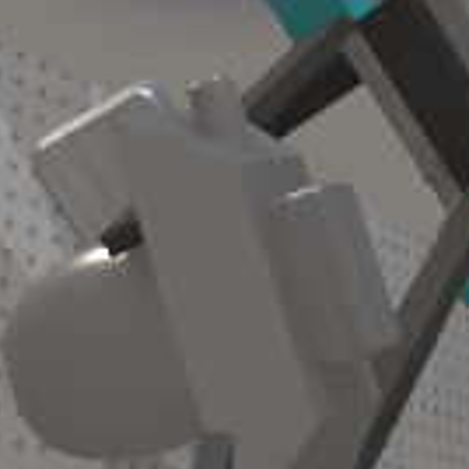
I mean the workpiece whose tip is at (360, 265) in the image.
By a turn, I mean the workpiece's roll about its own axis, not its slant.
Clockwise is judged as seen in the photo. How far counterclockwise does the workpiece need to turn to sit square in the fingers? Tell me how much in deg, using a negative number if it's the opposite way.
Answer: 22.6
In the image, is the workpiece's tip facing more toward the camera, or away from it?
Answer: Toward
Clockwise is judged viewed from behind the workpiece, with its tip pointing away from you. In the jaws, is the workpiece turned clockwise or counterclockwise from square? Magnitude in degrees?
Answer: Counterclockwise, 22.6°
